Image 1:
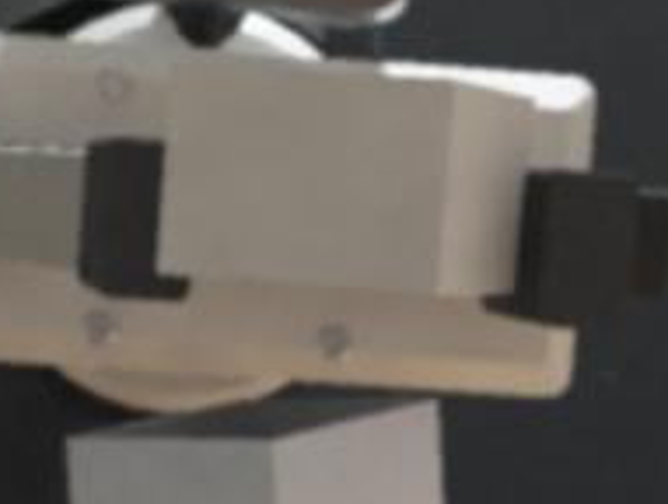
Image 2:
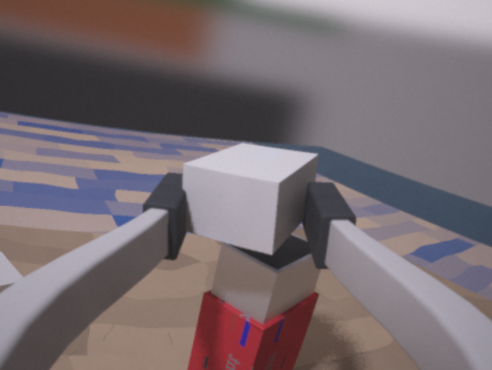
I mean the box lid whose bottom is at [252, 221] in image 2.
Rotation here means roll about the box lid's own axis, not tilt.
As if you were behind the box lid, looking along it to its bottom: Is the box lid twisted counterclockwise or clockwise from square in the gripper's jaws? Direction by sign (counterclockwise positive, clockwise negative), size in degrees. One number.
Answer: -24
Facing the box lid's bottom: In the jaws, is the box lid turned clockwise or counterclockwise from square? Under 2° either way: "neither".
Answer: counterclockwise
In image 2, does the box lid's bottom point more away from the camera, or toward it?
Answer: away
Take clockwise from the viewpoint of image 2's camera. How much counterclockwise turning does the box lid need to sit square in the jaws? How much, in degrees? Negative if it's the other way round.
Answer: 24
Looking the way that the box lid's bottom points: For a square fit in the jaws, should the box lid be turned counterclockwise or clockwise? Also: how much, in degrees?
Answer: counterclockwise, 24°
